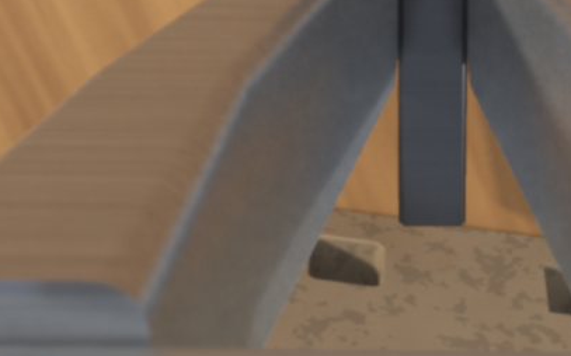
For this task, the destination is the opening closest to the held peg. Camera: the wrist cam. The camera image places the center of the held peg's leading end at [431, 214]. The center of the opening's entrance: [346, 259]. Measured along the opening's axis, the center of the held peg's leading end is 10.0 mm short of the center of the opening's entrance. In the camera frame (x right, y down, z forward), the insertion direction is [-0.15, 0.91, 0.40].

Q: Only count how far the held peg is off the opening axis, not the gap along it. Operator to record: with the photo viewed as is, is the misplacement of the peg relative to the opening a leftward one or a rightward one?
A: Rightward

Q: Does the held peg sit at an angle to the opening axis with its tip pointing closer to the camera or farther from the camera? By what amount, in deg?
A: closer, 8°

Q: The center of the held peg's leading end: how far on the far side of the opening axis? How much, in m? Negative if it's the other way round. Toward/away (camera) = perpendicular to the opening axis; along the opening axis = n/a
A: -0.001

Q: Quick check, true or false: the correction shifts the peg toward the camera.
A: False

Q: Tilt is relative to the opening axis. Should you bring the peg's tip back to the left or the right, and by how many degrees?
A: The left, 9°

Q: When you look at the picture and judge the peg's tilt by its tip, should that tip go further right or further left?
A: The tip should go further left.

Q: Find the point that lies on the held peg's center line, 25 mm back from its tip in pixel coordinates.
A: [432, 28]

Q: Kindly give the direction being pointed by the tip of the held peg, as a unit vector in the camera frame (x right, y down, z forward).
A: [0.00, 0.97, 0.25]

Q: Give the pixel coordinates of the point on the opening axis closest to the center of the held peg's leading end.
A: [356, 196]

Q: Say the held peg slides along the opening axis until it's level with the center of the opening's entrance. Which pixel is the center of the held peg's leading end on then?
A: [419, 277]
